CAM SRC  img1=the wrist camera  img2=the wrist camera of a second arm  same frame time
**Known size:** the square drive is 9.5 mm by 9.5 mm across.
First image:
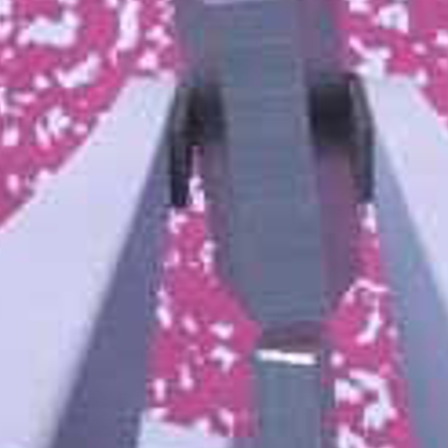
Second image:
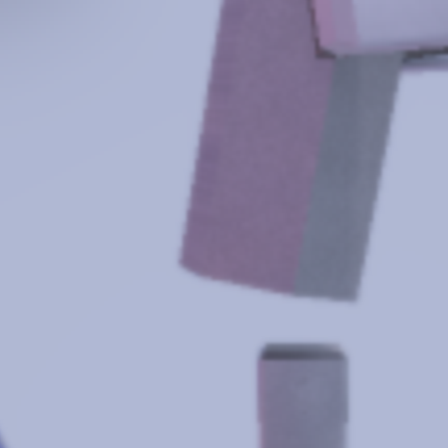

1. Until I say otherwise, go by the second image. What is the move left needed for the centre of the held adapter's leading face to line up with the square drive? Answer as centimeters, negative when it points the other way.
-0.4
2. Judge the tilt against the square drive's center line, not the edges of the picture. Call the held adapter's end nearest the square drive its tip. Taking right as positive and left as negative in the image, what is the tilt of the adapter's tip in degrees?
-10.6°
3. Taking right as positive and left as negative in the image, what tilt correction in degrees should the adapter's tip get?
10.6°
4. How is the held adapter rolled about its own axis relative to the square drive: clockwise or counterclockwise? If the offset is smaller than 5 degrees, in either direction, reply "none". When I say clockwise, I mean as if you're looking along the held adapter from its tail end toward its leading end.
counterclockwise
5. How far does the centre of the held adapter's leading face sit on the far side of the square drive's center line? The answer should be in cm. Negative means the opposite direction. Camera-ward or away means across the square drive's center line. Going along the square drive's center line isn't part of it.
0.0
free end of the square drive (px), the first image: (290, 335)
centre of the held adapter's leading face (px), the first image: (291, 278)
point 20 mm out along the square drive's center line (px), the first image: (282, 206)
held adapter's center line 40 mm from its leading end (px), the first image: (259, 33)
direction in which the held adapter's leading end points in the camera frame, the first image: [0.09, 0.84, 0.53]
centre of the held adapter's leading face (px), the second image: (266, 284)
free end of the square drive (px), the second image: (302, 347)
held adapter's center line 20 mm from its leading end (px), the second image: (300, 91)
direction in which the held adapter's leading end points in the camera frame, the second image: [-0.18, 0.96, 0.23]
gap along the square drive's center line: 0.7 cm
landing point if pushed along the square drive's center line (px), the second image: (266, 347)
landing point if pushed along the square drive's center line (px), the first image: (294, 319)
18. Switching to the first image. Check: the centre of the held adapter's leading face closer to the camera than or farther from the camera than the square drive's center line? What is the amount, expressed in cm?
farther, 0.4 cm
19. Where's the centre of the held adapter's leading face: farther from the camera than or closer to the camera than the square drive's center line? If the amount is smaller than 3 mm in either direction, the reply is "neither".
farther
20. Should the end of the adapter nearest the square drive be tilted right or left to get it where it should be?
left
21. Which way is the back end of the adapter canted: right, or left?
It's canted left.
